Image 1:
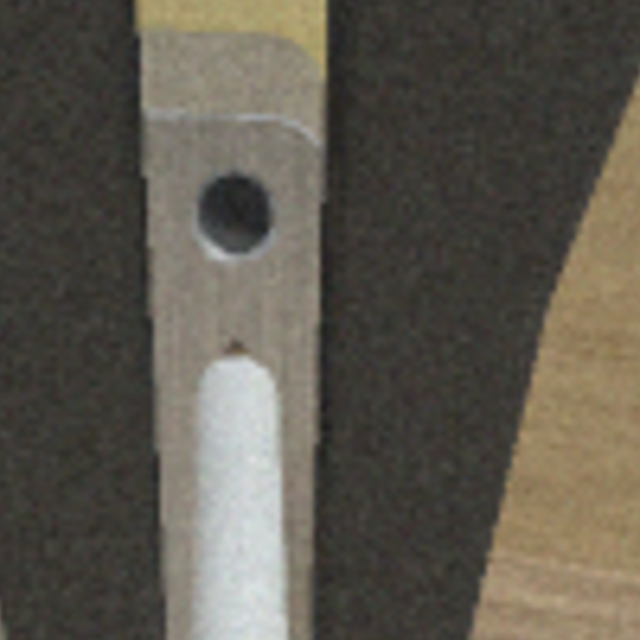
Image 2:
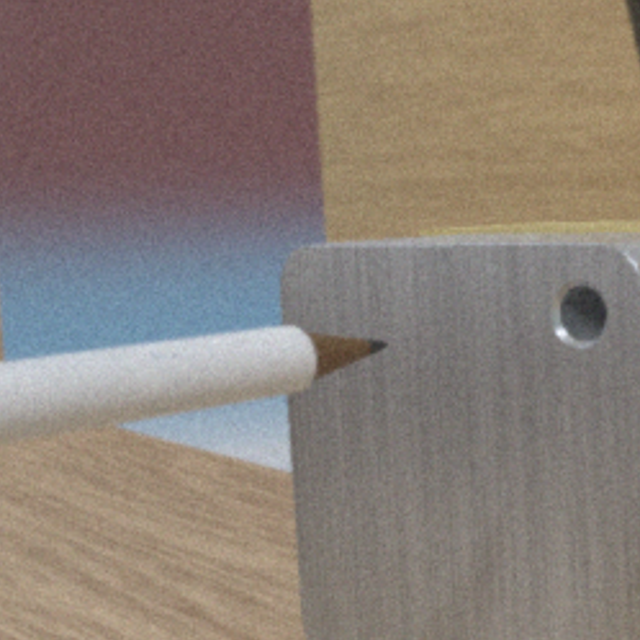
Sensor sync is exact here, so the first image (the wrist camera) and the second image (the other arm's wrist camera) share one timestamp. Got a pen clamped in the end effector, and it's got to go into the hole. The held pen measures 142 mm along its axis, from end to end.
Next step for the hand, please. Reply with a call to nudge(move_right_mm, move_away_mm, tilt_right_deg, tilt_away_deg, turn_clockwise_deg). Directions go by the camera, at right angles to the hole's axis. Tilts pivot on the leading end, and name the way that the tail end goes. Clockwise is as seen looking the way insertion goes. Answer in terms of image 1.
nudge(0.0, 0.0, 0, 0, 0)
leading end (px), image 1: (236, 342)
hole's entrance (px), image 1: (234, 217)
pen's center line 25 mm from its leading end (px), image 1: (237, 439)
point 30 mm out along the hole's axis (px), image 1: (235, 310)
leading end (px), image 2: (385, 344)
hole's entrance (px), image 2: (579, 314)
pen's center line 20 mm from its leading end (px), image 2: (254, 364)
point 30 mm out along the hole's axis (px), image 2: (436, 336)
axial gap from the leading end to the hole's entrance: 39 mm
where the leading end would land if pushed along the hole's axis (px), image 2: (579, 314)
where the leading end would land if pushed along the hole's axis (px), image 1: (235, 217)
